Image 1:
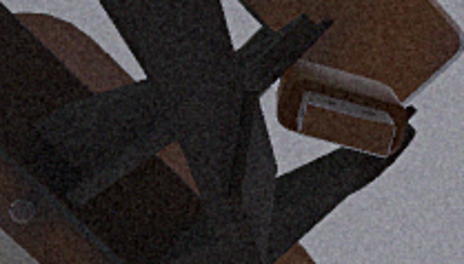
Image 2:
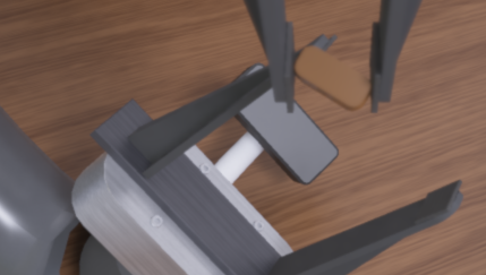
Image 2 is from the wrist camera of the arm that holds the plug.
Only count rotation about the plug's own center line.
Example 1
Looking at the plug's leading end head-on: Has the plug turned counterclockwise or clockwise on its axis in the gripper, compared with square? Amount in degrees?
31° counterclockwise
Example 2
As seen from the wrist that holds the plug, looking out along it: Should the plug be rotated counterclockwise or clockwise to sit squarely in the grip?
Counterclockwise
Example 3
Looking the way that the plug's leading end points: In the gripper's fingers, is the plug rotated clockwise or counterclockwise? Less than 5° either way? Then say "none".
Clockwise
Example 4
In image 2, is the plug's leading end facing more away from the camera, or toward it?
Away
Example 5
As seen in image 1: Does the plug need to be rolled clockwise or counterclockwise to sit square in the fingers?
Clockwise
